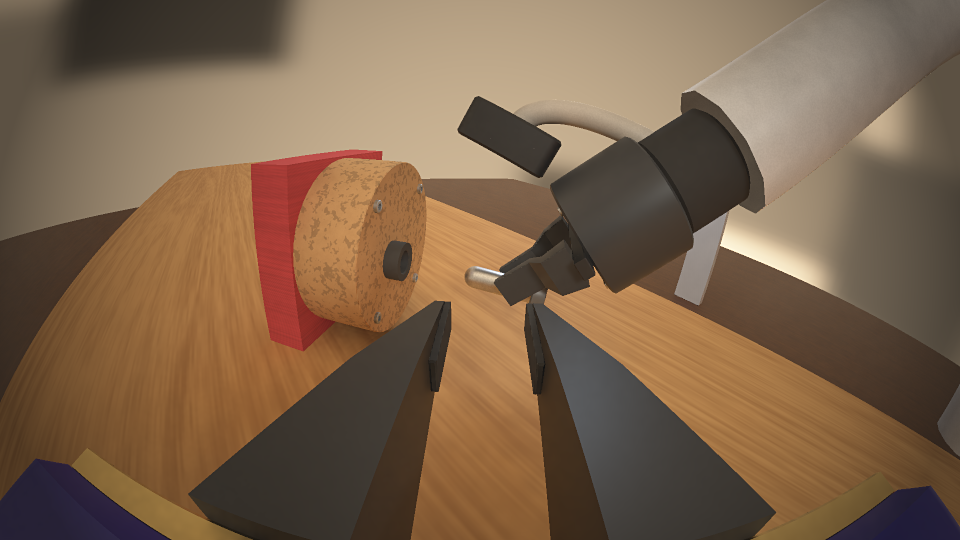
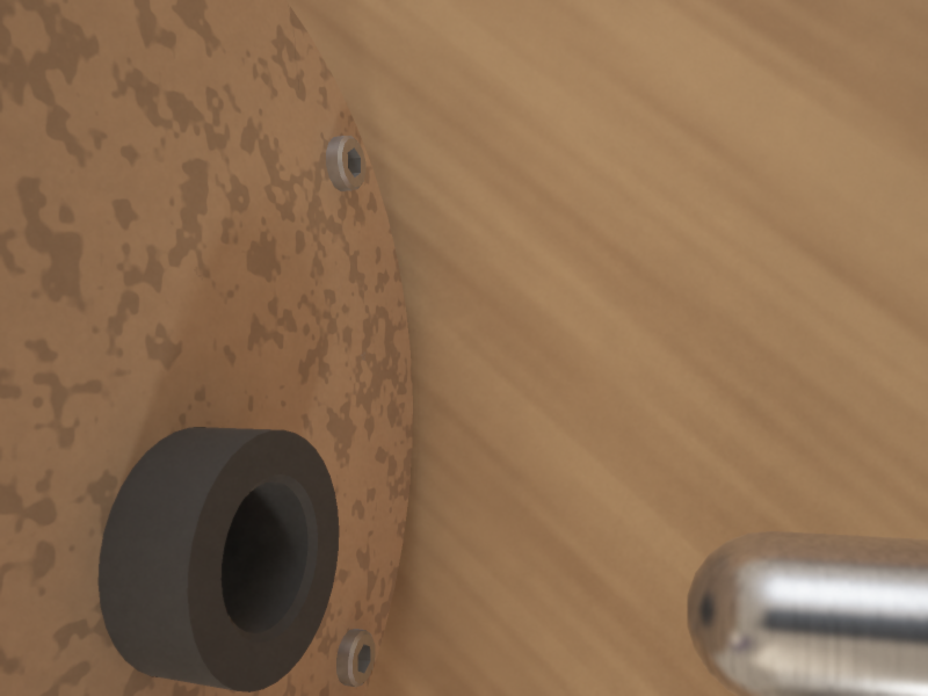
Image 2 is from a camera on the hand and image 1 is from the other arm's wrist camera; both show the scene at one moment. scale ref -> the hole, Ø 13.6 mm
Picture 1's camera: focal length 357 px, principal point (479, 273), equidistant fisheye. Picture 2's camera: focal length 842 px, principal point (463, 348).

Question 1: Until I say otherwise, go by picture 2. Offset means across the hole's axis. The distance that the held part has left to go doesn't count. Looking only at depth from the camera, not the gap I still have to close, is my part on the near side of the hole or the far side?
It's on the far side.

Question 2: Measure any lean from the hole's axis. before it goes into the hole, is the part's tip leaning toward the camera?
yes

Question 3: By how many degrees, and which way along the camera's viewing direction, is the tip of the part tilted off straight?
5° toward the camera

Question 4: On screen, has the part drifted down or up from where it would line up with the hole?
Down

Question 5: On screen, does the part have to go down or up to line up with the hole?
Up
